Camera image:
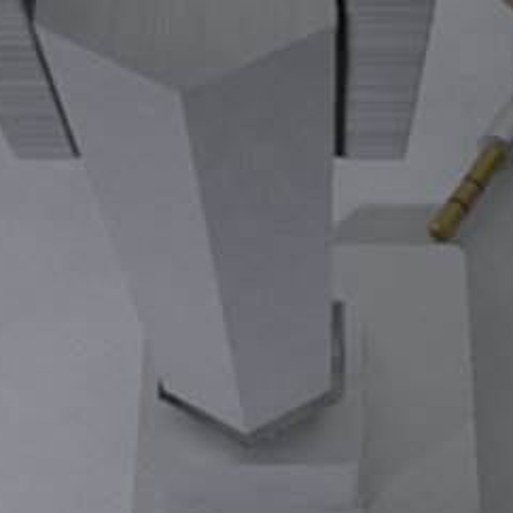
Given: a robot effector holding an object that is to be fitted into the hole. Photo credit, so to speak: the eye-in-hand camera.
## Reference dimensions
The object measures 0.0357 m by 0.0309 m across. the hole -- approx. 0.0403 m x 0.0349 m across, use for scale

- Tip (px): (248, 347)
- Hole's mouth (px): (253, 350)
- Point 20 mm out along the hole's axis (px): (245, 295)
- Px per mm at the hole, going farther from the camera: 4.5
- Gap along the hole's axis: 7 mm
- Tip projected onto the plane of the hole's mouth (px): (251, 363)
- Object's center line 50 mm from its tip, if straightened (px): (221, 172)

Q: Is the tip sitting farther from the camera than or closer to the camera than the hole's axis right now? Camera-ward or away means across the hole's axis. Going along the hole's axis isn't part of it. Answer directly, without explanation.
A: Closer

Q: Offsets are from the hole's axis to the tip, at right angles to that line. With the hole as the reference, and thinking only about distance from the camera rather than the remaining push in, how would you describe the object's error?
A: Closer to the camera than the target

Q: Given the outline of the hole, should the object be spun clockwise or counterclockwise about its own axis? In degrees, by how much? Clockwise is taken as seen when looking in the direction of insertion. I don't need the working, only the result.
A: 0 deg
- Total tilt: 0 deg
